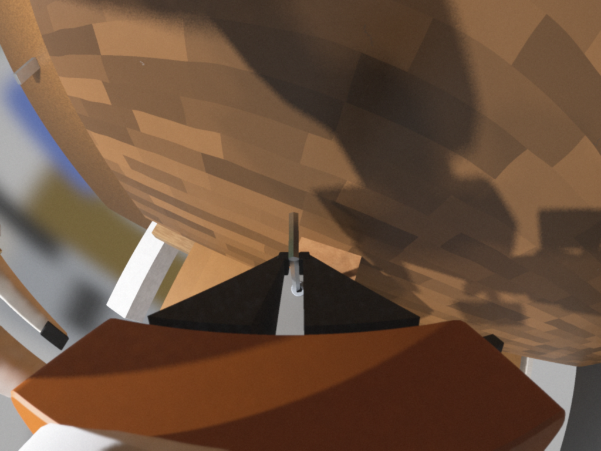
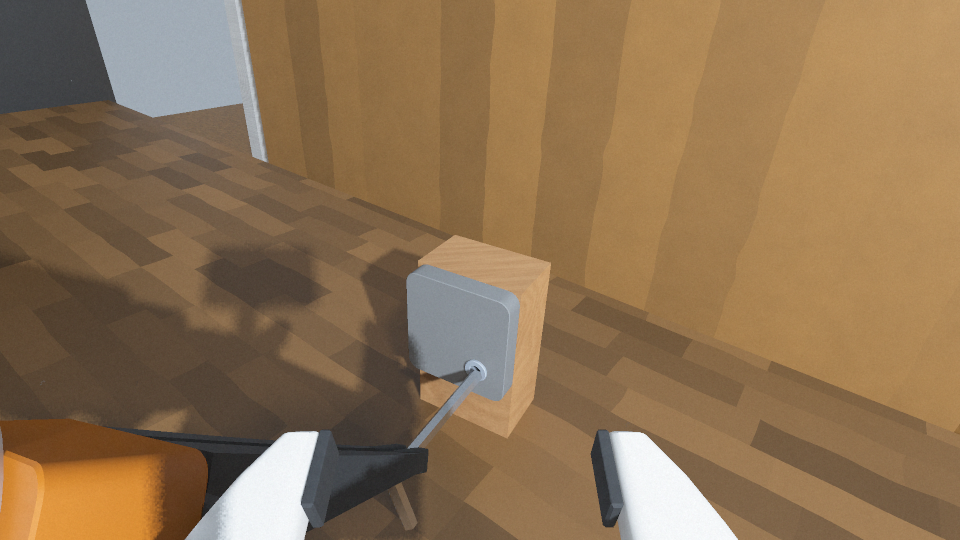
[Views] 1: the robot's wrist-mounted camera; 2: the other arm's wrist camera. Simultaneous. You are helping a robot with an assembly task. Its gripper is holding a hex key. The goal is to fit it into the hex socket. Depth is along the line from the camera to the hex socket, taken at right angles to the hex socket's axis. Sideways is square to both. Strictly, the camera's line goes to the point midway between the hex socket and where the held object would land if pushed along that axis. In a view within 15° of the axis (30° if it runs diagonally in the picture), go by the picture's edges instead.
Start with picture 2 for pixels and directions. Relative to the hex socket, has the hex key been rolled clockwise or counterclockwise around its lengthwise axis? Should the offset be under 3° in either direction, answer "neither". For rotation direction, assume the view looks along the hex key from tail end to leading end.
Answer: counterclockwise
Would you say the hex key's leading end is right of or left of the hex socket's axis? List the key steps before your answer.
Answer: Leading end at (477, 374), hex socket at (474, 371)
Gap along the axis ≈ 1.5 mm
Pushed straight in, it lands at (478, 372)
Its miss has a component of 3.6 px right
Scale that way ≈ 1.9 px/mm
Offset = 3.6 / 1.9 = 1.9 mm
Answer: right
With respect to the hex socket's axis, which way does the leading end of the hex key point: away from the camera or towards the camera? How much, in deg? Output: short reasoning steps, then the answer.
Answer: Leading end at (477, 374)
50 mm back along its center line: (423, 437)
If it were straight, that would be at (422, 437)
The difference has a component of 0.9 px towards the camera
At about 1.26 px/mm, that's 0.9 / 1.26 = 0.7 mm
Its tail end leans asin(0.7 / 50) = 1° that way, so its leading end points away from the camera
Answer: away, 1°
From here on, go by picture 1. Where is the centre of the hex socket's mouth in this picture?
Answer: (298, 288)
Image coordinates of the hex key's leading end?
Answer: (296, 287)
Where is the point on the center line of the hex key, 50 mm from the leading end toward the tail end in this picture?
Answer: (294, 267)
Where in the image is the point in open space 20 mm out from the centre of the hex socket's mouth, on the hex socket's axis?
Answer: (298, 281)
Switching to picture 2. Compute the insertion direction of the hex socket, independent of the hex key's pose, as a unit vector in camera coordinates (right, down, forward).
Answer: [0.49, -0.42, 0.77]
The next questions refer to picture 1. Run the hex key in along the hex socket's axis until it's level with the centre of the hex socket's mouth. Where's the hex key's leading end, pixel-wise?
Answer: (296, 287)
